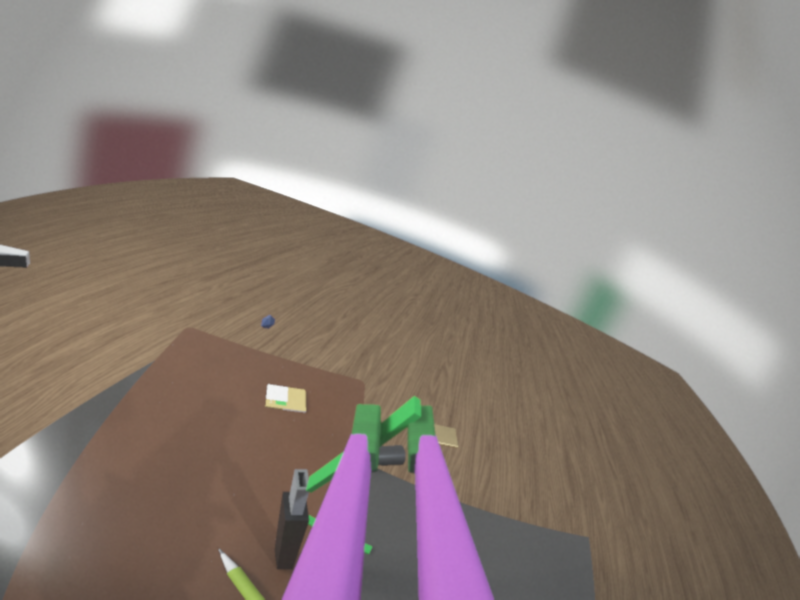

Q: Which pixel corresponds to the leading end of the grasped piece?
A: (310, 484)
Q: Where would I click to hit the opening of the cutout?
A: (302, 479)
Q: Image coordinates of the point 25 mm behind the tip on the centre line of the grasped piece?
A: (336, 467)
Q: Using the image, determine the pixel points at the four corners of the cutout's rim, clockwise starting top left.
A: (297, 471), (304, 471), (306, 487), (299, 486)
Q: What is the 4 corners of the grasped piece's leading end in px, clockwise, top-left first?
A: (309, 476), (314, 479), (311, 493), (305, 490)
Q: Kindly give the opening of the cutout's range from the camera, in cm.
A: 17.2 cm
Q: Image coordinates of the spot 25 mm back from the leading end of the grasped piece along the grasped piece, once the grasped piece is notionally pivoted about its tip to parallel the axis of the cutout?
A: (318, 458)
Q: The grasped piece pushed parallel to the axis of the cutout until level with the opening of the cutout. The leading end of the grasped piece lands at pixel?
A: (309, 486)
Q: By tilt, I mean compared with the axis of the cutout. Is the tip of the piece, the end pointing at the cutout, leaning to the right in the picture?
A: No
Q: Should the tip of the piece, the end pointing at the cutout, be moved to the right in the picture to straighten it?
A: Yes
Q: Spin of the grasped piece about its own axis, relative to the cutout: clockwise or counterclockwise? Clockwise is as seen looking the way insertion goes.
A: clockwise
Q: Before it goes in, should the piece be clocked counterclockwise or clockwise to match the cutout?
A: counterclockwise
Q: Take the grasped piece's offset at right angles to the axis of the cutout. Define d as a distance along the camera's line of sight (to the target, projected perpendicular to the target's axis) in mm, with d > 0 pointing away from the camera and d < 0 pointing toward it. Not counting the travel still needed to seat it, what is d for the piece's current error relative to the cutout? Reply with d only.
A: -2.9
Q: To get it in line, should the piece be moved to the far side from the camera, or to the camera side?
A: To the far side from the camera, 2.9 mm.
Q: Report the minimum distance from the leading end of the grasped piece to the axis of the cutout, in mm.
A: 5.5
